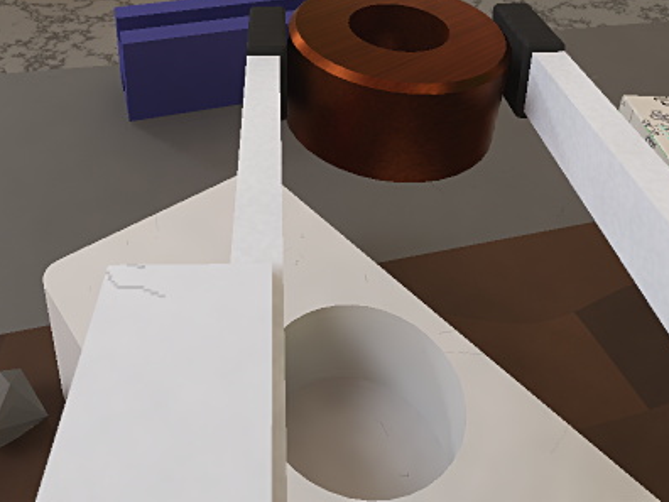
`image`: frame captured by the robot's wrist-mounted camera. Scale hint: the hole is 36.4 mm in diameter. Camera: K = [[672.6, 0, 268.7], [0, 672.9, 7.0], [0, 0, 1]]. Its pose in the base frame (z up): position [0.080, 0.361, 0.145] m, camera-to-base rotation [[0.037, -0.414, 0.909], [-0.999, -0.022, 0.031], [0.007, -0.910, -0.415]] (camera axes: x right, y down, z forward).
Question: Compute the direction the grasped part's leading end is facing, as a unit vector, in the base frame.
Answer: [0.04, 0.03, -1.00]
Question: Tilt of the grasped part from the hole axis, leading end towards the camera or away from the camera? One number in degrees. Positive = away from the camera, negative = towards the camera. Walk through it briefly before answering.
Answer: If it were straight, the grasped part would be seen about 57° from end-on
It's seen about 55° from end-on
Its upper end leans 57 - 55 = 2° towards the camera, so its leading end points away from the camera
Answer: 2
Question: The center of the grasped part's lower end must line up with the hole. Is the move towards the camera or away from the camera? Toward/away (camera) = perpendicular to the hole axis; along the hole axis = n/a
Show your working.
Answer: Leading end at [386, 112], hole at [359, 389]
Gap along the axis ≈ 45.1 mm
Pushed straight in, it lands at [368, 301]
Its miss has a component of 87.5 px away from the camera
Scale that way ≈ 4.51 px/mm
Offset = 87.5 / 4.51 = 19.4 mm
Answer: towards
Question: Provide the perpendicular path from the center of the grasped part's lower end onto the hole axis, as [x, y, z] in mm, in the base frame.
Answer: [-19.1, 3.4, 0.0]
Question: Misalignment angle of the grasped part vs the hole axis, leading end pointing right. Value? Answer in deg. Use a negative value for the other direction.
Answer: -2
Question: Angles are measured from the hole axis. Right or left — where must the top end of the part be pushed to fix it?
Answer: It must be pushed to the left.
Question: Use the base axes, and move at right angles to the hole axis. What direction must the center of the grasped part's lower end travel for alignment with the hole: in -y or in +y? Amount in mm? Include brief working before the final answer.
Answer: Move right ≈ -0.1 mm, along [-0.17, -0.99, 0.00]
Move away from the camera ≈ -19.4 mm, along [0.99, -0.17, 0.00]
y: -0.1 × -0.99 + -19.4 × -0.17 = 3.4 mm
Answer: 3.4 mm +y
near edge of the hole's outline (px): [349, 497]
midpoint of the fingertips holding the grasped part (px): [387, 38]
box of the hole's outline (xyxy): [256, 304, 466, 500]
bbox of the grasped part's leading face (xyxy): [283, 59, 492, 182]
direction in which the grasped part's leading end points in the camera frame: [-0.04, 0.89, 0.45]
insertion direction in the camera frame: [-0.01, 0.91, 0.41]
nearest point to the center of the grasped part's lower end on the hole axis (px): [378, 183]
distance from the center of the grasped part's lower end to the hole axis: 19.4 mm
